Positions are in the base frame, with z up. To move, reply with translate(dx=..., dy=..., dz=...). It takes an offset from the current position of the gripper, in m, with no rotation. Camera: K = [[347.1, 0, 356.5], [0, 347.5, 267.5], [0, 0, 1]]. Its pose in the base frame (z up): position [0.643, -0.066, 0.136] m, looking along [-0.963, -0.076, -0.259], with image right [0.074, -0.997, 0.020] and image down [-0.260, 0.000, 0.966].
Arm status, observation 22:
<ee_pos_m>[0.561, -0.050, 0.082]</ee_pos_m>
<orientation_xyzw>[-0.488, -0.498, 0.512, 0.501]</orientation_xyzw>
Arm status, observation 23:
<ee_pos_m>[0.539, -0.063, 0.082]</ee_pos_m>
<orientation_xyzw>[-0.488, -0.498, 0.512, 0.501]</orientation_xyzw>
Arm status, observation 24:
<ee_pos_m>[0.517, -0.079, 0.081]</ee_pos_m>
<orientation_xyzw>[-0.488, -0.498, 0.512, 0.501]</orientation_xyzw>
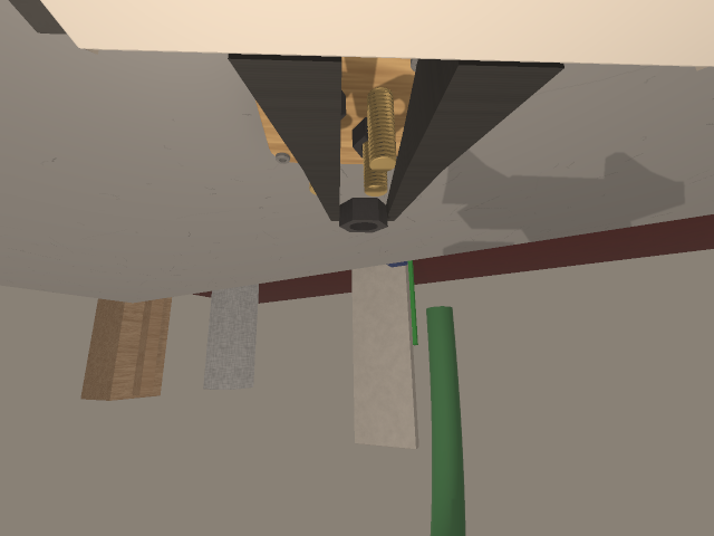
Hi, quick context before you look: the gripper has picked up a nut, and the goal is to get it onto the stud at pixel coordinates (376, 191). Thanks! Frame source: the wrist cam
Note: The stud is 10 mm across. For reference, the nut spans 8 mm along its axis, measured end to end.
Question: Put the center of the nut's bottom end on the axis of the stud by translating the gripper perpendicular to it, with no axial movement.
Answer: translate(dx=-0.006, dy=-0.006, dz=0.000)
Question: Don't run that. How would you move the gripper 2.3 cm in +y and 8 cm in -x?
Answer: translate(dx=-0.080, dy=0.023, dz=0.000)
